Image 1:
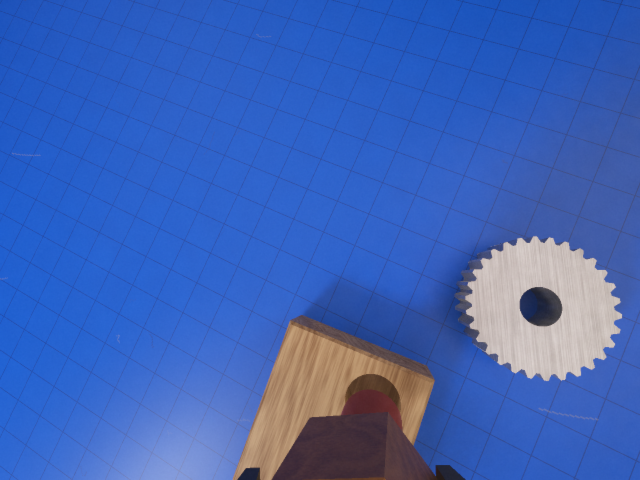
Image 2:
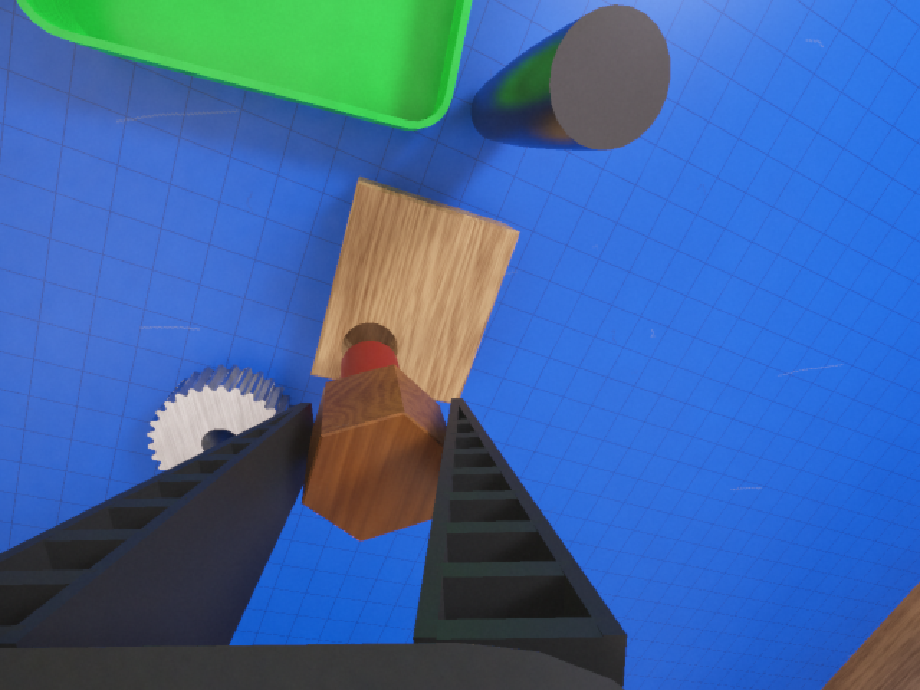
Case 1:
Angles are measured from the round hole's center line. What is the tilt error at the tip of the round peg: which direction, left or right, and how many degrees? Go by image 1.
Right, 3°
